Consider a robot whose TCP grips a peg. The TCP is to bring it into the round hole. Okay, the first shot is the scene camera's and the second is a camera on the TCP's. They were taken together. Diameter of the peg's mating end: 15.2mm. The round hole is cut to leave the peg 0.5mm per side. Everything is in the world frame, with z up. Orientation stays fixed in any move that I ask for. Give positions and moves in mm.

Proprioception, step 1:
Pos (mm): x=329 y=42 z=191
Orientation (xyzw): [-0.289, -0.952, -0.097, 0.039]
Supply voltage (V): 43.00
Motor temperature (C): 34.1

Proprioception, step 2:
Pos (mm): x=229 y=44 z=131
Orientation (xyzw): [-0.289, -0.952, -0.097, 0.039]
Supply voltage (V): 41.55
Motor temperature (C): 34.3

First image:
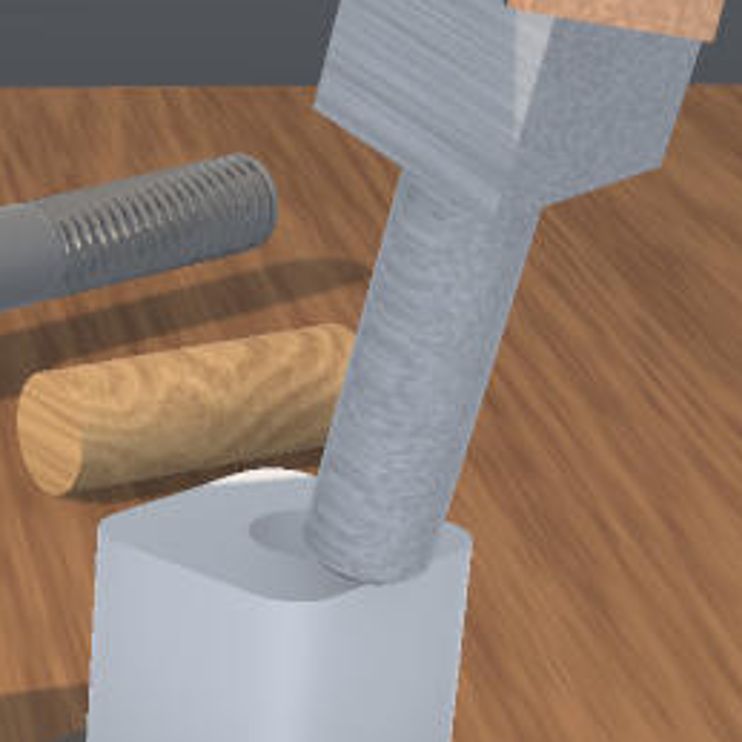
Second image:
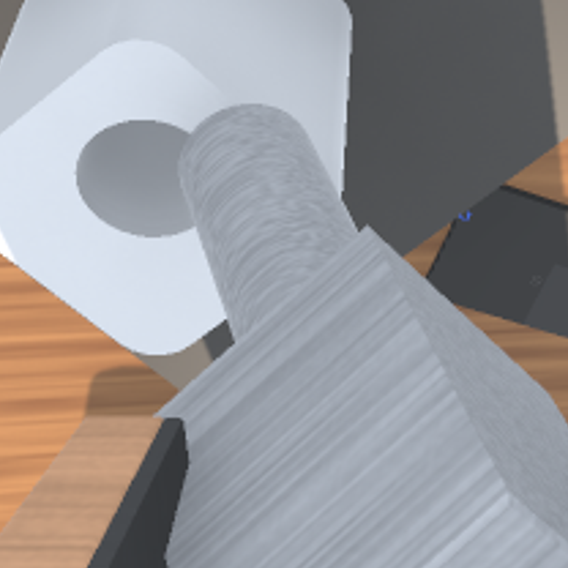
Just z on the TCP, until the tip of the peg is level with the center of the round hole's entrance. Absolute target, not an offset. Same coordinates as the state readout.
x=229 y=44 z=129
